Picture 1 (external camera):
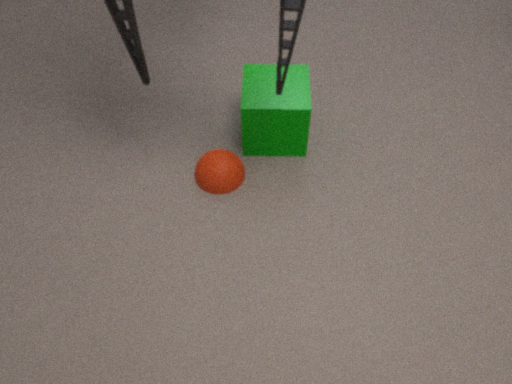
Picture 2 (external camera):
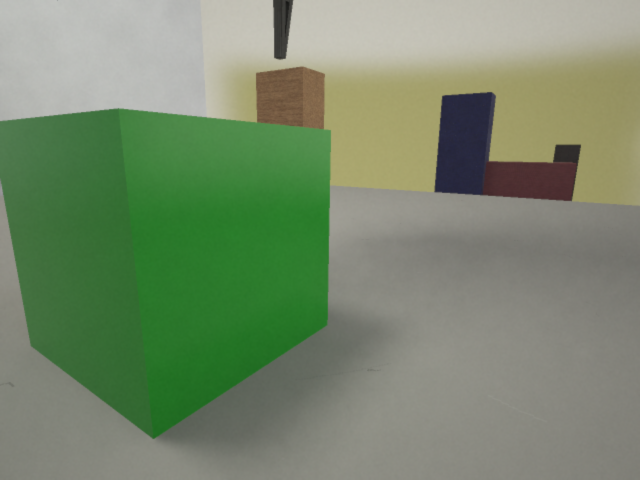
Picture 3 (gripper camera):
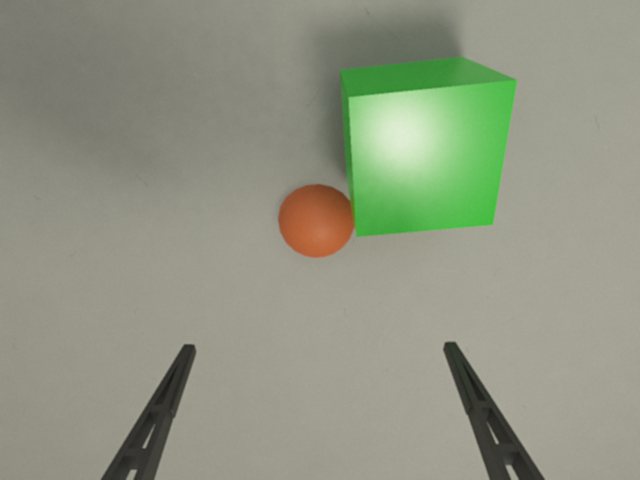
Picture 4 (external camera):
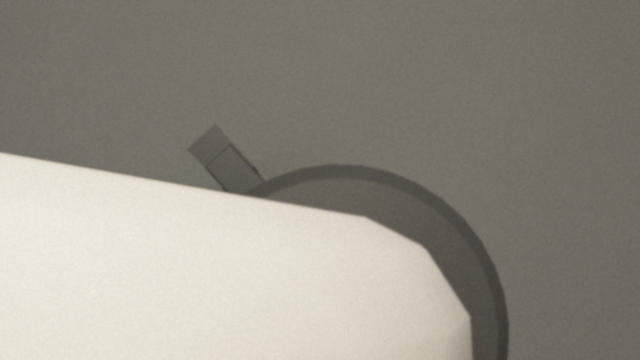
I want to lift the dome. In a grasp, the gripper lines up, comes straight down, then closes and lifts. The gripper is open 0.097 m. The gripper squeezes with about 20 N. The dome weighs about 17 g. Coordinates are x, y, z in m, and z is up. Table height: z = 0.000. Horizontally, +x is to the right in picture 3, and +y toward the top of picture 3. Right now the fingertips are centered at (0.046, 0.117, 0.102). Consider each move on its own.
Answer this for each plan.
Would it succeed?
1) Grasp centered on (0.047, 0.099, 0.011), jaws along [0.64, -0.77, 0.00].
No.
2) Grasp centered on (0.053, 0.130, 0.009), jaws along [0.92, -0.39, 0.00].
No.
